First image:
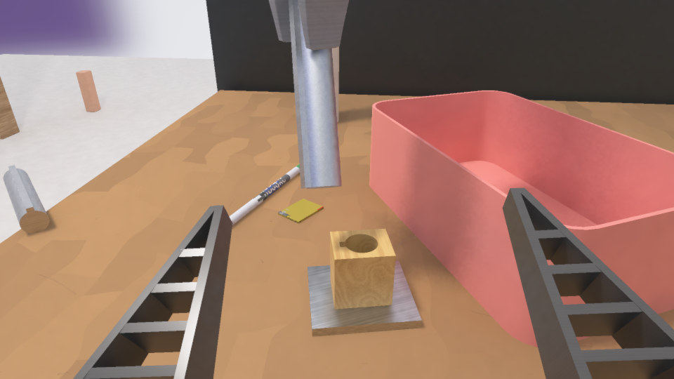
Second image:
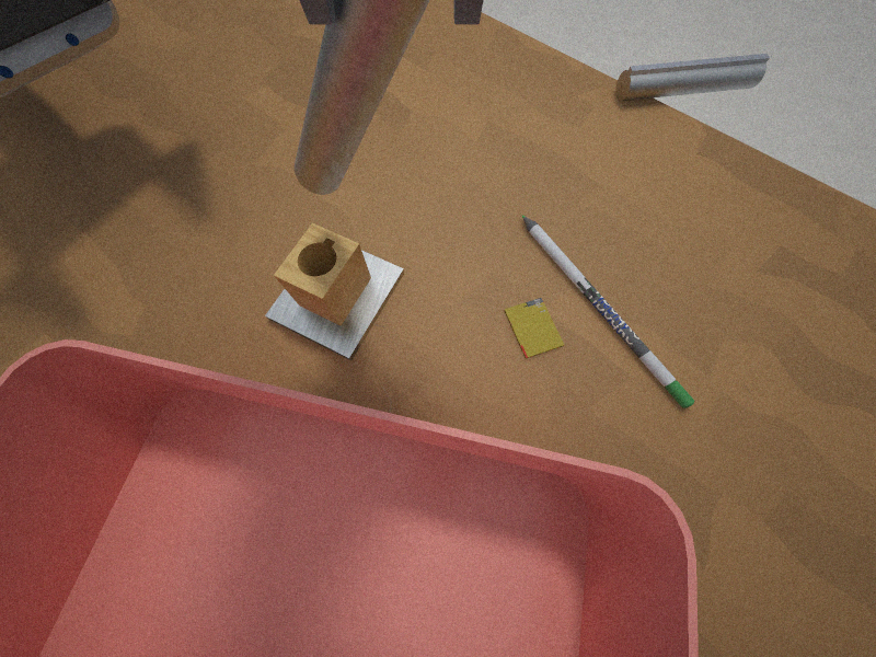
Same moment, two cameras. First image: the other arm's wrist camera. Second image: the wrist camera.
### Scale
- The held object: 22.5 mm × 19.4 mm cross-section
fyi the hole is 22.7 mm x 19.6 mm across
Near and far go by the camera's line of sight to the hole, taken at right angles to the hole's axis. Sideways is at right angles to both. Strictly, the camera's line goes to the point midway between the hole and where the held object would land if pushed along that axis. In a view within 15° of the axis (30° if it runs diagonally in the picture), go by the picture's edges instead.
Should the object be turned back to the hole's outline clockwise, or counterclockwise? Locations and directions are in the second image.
clockwise
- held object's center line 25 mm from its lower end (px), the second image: (330,139)
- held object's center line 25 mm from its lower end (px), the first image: (320,141)
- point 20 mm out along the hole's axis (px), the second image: (303,235)
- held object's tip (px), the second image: (318,172)
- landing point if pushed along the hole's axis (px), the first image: (324,244)
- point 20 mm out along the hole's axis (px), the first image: (362,213)

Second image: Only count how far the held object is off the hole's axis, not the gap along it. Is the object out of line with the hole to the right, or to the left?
right

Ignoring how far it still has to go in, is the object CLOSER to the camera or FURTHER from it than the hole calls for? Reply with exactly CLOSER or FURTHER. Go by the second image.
FURTHER

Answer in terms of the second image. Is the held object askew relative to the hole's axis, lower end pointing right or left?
left

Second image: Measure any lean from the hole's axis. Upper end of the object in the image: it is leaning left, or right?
right
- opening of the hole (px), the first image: (361,243)
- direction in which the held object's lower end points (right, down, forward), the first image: [0.07, 1.00, -0.05]
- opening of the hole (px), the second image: (317,259)
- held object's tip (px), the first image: (324,187)
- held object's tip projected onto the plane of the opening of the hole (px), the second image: (340,227)

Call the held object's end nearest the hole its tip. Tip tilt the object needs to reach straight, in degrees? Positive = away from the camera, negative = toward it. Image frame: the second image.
-25°

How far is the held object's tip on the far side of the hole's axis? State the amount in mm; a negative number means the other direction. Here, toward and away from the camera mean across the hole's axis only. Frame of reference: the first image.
-2.1
